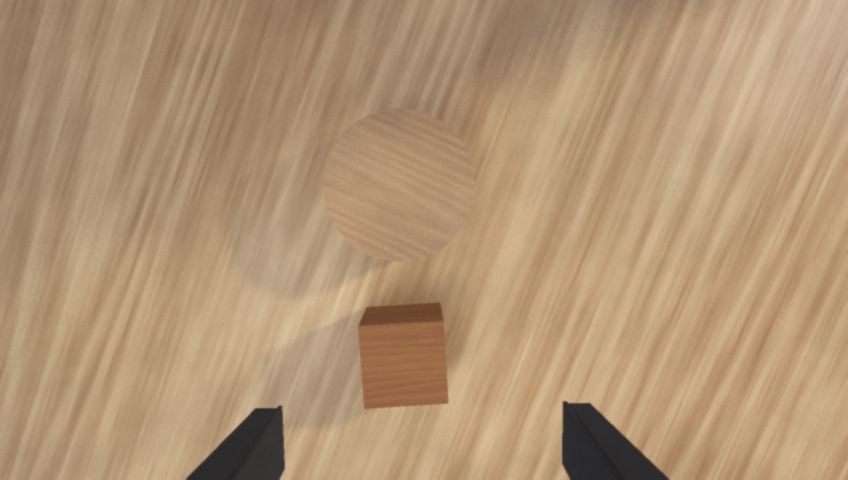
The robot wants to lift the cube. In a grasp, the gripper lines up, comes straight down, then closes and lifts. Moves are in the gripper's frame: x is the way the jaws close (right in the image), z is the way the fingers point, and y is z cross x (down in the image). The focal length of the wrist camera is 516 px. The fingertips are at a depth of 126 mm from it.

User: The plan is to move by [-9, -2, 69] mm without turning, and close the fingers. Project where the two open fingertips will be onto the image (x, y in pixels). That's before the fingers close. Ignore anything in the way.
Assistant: [307, 346] and [488, 343]

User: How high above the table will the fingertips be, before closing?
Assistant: 44 mm

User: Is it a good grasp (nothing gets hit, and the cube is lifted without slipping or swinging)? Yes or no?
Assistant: No

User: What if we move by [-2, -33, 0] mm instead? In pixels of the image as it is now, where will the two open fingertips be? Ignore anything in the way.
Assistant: [268, 303] and [553, 298]

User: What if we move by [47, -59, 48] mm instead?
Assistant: [458, 190] and [665, 187]

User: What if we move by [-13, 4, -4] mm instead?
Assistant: [226, 460] and [513, 455]

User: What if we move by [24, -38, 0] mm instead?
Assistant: [378, 279] and [663, 275]

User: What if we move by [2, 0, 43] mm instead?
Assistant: [324, 375] and [532, 371]
